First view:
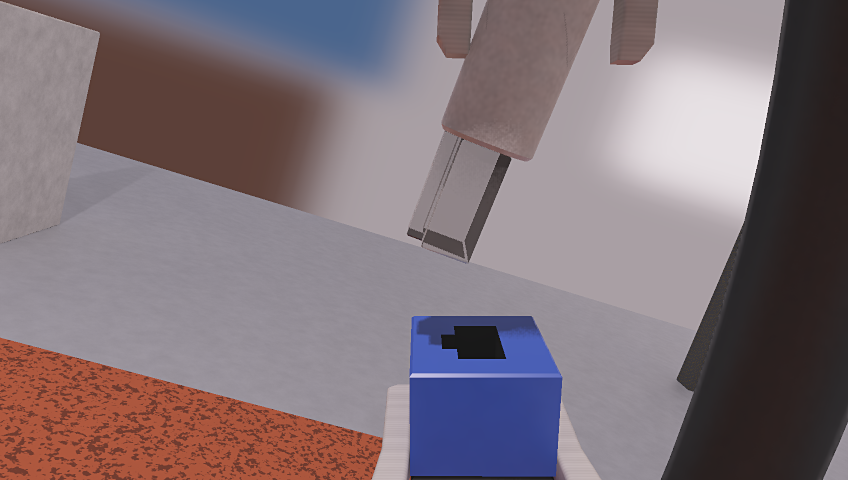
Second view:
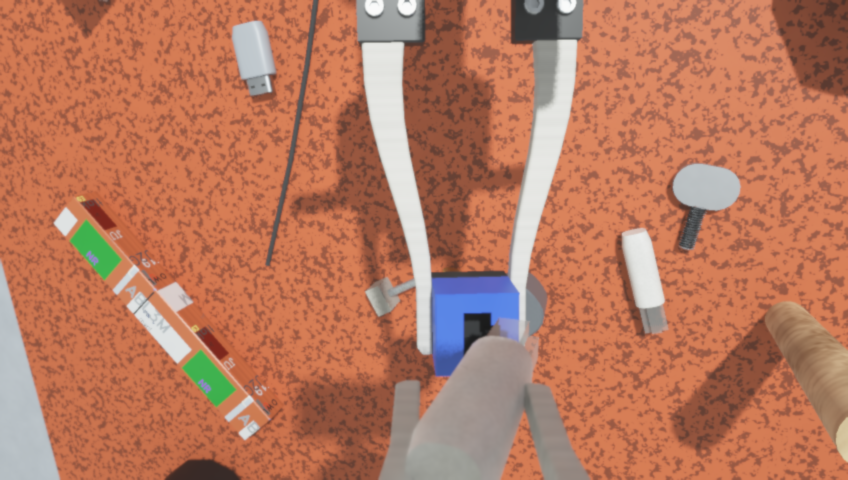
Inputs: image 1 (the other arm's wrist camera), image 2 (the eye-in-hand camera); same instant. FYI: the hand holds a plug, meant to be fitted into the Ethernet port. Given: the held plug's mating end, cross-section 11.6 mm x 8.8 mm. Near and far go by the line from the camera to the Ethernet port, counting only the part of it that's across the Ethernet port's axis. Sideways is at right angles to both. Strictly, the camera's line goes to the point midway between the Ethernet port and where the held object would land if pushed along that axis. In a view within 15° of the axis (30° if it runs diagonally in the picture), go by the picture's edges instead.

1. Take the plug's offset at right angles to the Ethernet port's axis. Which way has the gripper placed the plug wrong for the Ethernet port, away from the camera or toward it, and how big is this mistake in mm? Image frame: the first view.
Toward the camera, 4.5 mm.
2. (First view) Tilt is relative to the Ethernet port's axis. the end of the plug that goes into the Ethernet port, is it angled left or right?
left
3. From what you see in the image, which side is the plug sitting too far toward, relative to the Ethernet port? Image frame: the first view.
The left
